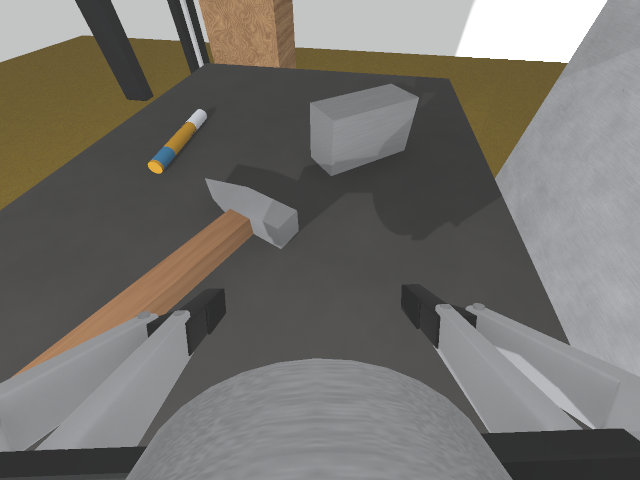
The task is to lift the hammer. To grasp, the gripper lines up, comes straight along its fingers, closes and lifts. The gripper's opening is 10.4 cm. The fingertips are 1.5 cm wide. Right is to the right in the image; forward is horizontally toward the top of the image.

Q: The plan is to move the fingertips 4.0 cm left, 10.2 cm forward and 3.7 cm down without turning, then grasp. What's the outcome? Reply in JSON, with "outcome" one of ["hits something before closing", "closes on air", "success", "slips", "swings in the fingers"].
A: {"outcome": "hits something before closing"}

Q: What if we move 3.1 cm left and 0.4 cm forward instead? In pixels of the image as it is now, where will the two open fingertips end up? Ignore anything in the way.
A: [174, 295] and [348, 291]

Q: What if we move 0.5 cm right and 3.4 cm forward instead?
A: [245, 254] and [398, 251]

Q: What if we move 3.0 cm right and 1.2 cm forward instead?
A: [278, 283] and [444, 280]

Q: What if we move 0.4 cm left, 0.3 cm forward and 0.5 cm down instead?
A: [222, 299] and [391, 295]
